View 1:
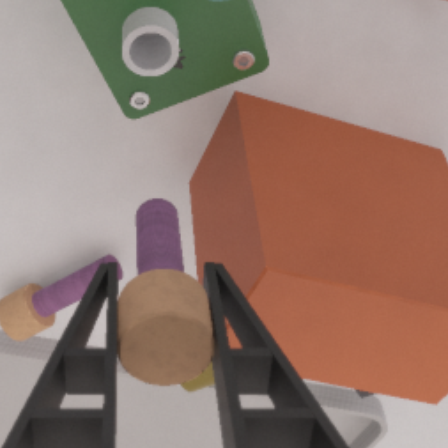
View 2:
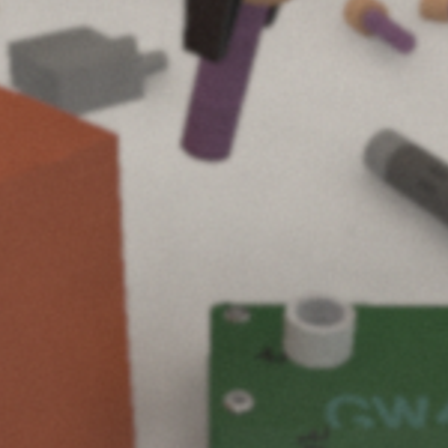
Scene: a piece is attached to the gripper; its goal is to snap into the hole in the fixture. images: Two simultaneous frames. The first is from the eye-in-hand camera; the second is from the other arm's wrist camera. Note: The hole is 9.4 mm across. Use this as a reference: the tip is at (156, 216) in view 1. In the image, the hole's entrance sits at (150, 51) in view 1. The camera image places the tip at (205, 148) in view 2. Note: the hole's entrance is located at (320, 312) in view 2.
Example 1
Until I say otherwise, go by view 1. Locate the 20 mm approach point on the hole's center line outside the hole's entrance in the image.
(152, 104)
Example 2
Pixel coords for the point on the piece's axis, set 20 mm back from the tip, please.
(160, 269)
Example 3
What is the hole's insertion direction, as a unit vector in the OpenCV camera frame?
[0.00, -0.72, 0.70]
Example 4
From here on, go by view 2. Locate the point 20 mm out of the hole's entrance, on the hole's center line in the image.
(328, 216)
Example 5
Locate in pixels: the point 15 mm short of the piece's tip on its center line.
(223, 73)
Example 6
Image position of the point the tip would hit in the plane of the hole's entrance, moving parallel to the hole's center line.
(204, 285)
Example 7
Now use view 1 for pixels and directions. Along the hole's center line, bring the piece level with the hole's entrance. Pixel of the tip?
(153, 135)
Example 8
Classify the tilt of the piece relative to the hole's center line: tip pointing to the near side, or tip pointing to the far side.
far side
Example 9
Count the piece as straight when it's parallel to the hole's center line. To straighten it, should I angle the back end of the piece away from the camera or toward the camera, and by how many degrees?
Away from the camera, 12 degrees
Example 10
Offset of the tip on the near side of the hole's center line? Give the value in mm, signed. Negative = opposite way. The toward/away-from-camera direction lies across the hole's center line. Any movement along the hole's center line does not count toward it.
-22.9
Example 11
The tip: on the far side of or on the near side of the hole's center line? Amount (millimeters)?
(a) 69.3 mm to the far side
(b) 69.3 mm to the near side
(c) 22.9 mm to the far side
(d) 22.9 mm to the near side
c
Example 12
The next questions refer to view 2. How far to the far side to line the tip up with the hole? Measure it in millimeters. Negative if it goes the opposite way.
-7.3
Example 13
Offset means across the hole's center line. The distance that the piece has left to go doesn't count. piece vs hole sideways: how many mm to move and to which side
21.7 mm, right
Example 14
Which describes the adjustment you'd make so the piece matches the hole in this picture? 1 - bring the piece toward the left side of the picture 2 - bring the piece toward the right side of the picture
2
